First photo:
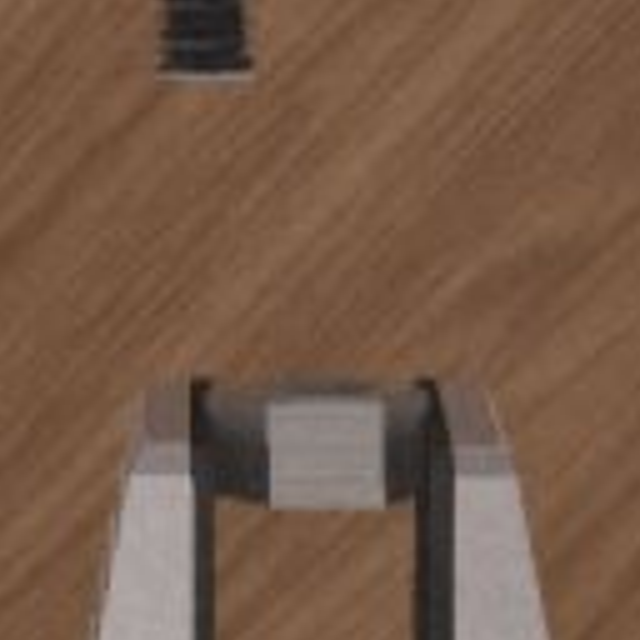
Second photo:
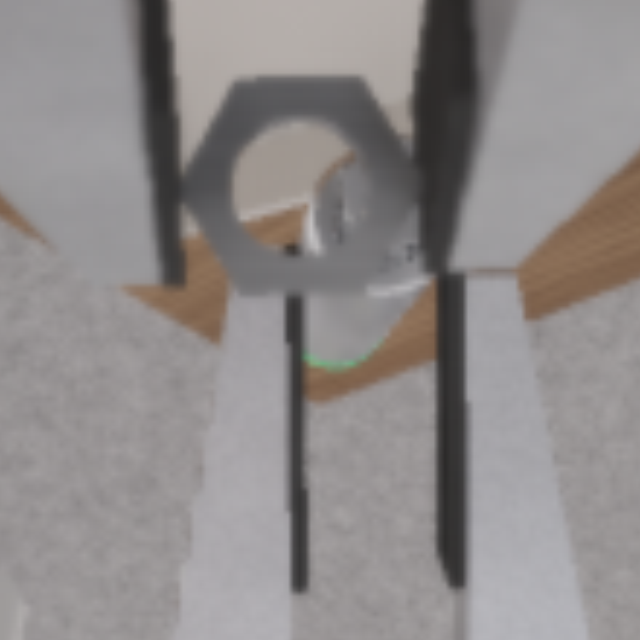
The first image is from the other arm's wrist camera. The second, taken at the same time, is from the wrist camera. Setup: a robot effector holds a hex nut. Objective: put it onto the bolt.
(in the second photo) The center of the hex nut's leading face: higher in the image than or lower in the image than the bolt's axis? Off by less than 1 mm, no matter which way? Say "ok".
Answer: Lower
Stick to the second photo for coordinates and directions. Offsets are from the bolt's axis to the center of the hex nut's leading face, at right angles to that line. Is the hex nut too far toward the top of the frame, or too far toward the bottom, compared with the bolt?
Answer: Too far toward the bottom
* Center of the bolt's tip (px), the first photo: [205, 77]
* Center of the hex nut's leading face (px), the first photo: [317, 388]
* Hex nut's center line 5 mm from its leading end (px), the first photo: [318, 464]
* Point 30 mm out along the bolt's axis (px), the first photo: [208, 519]
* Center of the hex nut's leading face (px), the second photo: [298, 190]
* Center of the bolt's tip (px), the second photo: [396, 190]
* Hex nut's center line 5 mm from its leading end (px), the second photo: [300, 186]
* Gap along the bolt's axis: 20.8 mm
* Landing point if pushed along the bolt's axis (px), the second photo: [291, 227]
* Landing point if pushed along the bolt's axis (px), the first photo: [313, 79]
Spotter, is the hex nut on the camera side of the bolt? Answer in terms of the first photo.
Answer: Yes
